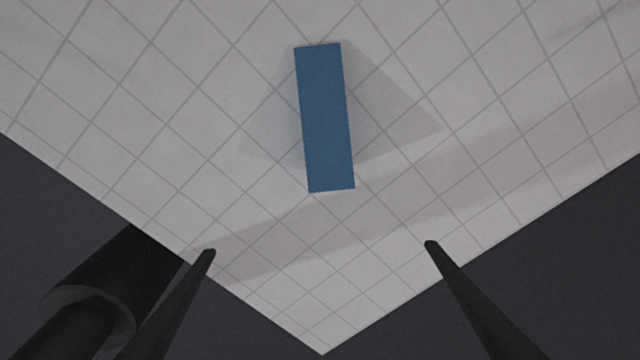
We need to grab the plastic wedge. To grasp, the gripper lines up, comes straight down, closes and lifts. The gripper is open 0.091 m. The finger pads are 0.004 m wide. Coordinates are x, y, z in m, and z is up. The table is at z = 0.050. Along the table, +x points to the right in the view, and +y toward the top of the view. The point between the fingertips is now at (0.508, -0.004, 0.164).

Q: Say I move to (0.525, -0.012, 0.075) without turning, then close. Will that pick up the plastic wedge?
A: No

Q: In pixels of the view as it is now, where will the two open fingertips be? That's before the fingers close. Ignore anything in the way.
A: (279, 185) and (399, 180)

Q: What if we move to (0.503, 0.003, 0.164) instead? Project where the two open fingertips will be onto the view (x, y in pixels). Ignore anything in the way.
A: (201, 237) and (414, 229)

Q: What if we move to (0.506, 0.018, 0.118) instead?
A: (234, 168) and (395, 163)

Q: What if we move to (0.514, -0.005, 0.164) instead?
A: (229, 252) and (436, 244)

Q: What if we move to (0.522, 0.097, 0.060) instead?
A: (268, 23) and (407, 18)
